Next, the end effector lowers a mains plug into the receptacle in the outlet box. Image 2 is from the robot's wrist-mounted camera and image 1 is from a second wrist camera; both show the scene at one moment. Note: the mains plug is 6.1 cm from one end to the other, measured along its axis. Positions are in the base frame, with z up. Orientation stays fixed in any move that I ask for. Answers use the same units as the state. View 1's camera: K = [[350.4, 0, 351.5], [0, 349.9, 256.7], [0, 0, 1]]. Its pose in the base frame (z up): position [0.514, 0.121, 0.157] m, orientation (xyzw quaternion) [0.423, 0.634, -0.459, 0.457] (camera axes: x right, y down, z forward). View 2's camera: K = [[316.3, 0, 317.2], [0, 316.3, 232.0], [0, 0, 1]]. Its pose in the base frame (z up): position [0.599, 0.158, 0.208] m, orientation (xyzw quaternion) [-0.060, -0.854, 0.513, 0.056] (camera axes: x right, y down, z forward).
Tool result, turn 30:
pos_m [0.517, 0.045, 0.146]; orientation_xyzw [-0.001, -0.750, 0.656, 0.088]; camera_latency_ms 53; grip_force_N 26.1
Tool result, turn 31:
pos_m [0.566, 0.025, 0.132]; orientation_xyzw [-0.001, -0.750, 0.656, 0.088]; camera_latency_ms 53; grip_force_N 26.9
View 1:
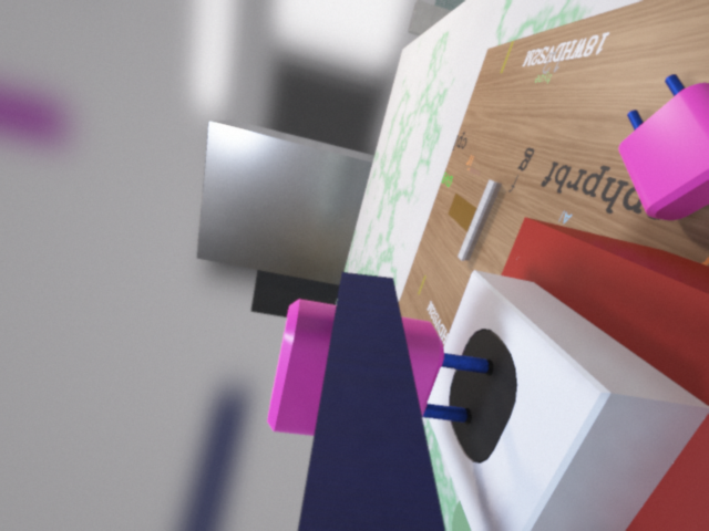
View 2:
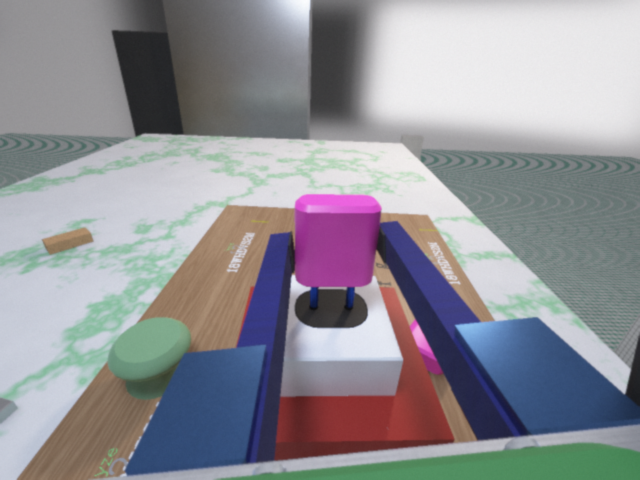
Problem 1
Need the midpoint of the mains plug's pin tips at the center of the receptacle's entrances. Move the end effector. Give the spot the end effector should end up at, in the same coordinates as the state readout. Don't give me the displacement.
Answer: [0.566, 0.025, 0.131]
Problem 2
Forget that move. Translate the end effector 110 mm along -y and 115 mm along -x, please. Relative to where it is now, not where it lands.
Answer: [-0.115, -0.110, 0.000]
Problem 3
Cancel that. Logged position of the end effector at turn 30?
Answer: [0.517, 0.045, 0.146]
